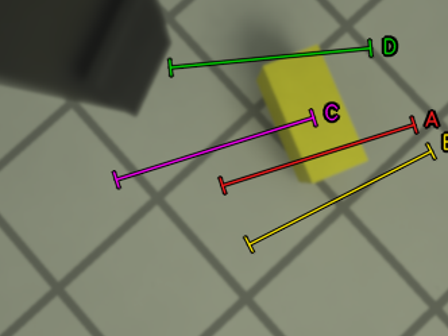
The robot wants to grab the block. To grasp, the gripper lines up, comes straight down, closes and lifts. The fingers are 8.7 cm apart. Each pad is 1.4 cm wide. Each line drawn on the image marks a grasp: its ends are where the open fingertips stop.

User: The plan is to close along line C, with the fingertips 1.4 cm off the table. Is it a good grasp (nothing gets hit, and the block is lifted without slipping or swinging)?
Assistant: No.
